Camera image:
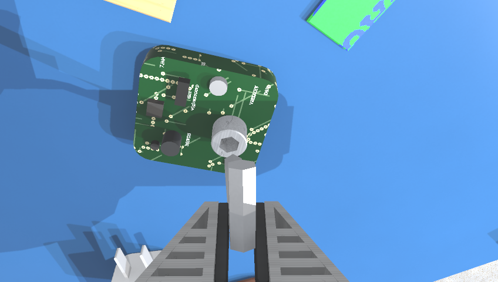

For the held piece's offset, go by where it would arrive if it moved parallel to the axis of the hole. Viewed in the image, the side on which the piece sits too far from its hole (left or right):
Right

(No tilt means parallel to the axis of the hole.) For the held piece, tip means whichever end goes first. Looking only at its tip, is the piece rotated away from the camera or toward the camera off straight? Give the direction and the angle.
Away from the camera, 22°

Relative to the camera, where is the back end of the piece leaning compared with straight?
Toward the camera

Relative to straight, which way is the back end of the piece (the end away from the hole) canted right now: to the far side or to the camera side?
Camera side

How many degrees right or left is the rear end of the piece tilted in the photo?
3° right.

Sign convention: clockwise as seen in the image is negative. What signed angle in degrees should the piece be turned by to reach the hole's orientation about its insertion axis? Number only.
-13

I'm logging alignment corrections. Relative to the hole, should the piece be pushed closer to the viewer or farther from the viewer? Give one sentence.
It should be pushed closer to the viewer.

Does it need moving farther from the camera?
No.
